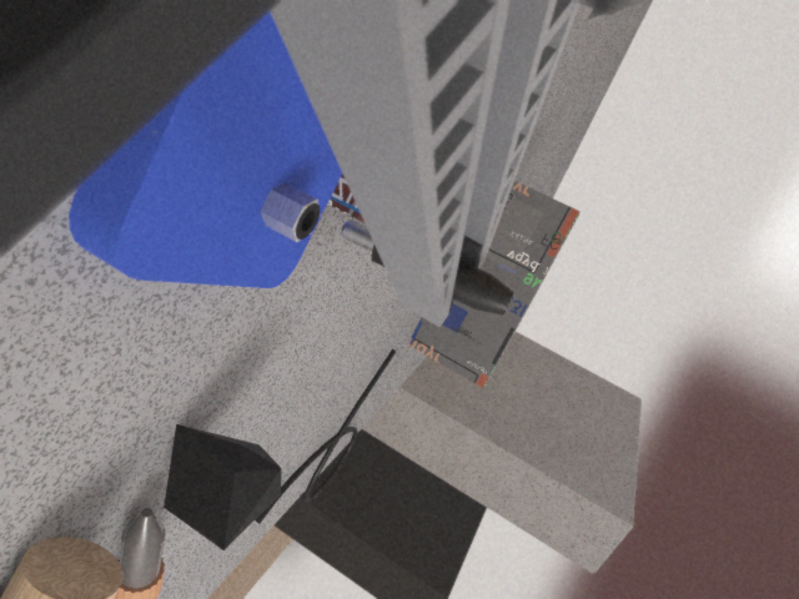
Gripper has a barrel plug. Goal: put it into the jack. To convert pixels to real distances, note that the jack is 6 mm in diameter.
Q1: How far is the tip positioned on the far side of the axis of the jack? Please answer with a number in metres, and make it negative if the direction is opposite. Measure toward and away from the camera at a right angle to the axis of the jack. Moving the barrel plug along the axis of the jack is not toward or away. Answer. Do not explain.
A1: 0.001

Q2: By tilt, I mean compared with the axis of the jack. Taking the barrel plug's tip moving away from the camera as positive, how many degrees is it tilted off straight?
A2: -2°

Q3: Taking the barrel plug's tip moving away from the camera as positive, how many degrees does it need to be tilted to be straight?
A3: 2°

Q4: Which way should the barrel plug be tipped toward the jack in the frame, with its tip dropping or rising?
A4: rising

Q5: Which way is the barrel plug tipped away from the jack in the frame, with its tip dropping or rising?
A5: dropping

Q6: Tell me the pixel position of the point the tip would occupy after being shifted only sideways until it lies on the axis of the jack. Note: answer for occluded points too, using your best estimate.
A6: (337, 237)

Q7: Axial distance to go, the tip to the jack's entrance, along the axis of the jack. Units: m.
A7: 0.010 m

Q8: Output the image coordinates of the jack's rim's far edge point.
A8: (312, 223)

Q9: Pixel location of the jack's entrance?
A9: (308, 221)

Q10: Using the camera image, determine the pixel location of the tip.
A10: (344, 228)

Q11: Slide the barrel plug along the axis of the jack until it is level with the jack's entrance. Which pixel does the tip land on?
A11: (315, 212)

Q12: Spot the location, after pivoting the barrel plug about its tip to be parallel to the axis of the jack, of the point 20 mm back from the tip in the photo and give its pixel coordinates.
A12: (408, 261)

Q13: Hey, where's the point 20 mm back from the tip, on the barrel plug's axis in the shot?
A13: (410, 258)
